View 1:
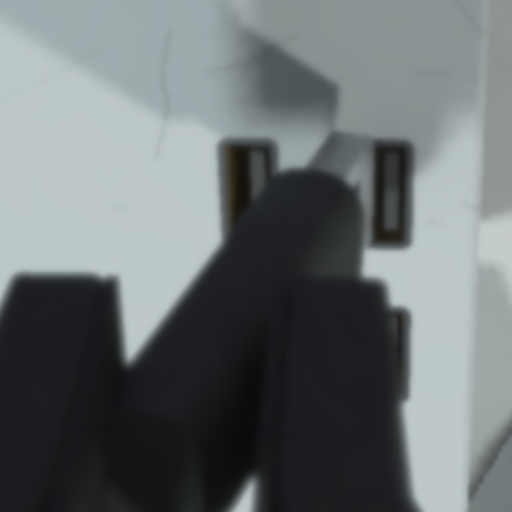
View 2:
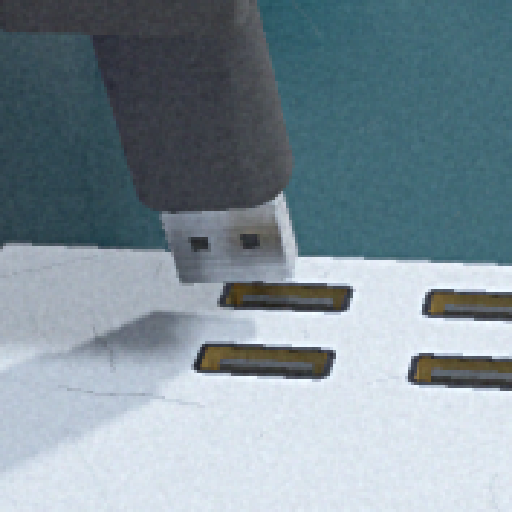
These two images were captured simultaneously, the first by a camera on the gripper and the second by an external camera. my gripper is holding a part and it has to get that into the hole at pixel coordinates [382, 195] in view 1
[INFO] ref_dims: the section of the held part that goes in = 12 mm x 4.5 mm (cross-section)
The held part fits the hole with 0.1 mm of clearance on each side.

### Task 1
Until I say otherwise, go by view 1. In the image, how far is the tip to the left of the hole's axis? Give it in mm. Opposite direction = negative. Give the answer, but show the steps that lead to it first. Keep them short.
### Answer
Tip at [351, 185], hole at [382, 195]
Gap along the axis ≈ 4.6 mm
Pushed straight in, it lands at [353, 160]
Its miss has a component of 31.0 px to the left
Scale that way ≈ 9.63 px/mm
Offset = 31.0 / 9.63 = 3.2 mm
Answer: 3.2
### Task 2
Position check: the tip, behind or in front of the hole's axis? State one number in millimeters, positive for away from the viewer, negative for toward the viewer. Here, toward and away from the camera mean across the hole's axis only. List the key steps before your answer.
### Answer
View 1: tip at [351, 185], hole at [382, 195]
View 2: tip at [239, 269], hole at [285, 296]
Let g be the gap along the axis, d the offset away from view 1's camera, and s the offset to the right in view 1
s ≈ -3.2 mm
In view 1 it looks -0.9 mm out along the axis: 0.56 g + 0.83 d + 0.01 s = -0.9
In view 2 it looks 3.0 mm out along the axis: 0.89 g - 0.09 d + 0.45 s = 3.0
Solving: g = 4.6 mm, d = -4.1 mm
Answer: -4.1
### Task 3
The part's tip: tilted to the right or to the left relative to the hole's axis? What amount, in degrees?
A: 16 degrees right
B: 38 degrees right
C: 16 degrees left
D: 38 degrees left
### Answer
A
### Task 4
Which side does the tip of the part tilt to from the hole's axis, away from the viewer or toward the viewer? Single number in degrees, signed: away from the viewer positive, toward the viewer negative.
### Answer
6
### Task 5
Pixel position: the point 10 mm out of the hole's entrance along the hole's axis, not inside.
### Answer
[381, 251]
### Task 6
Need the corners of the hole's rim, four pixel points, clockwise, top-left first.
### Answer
[360, 145], [406, 146], [405, 243], [360, 242]
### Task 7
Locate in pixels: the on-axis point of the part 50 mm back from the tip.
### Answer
[163, 464]
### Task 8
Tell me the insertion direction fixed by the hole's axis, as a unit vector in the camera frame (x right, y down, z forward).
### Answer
[0.06, -0.55, 0.83]
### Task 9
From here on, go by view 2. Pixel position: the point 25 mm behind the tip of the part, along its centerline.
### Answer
[188, 78]
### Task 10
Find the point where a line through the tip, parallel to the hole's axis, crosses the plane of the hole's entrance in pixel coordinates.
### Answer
[240, 308]
